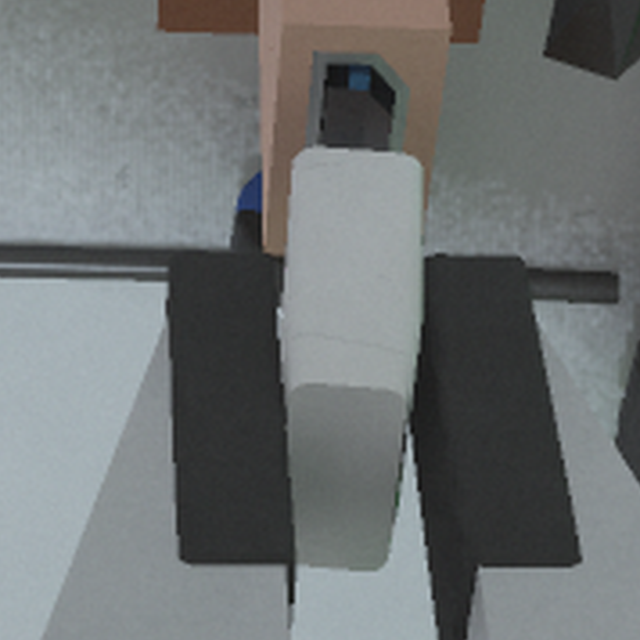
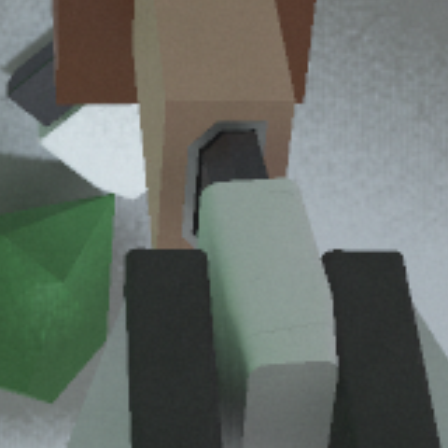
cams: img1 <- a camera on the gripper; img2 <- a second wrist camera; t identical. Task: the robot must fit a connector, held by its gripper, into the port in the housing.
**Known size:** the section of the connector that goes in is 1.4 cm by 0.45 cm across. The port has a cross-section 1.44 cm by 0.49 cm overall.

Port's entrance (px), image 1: (353, 146)
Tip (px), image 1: (352, 167)
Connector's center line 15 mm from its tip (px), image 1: (346, 321)
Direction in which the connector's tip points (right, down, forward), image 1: [0.10, -0.61, 0.78]
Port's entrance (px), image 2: (222, 191)
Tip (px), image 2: (225, 192)
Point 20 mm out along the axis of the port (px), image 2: (246, 354)
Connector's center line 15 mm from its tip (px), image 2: (255, 312)
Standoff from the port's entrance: 1.2 mm
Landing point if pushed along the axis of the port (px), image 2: (223, 184)
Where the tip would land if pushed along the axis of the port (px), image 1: (351, 155)
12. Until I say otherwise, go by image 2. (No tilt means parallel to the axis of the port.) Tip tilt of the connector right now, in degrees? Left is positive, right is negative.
+4°
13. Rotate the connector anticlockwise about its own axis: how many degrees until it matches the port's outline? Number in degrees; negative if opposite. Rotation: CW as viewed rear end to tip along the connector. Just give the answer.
-1
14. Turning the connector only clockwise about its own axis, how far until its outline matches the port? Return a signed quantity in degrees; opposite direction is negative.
1
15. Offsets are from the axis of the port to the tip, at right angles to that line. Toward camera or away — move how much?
0.9 mm away from the camera.
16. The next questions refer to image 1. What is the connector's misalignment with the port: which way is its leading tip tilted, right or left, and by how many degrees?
Right, 4 degrees
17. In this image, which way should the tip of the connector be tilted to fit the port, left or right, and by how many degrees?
Left, 4 degrees
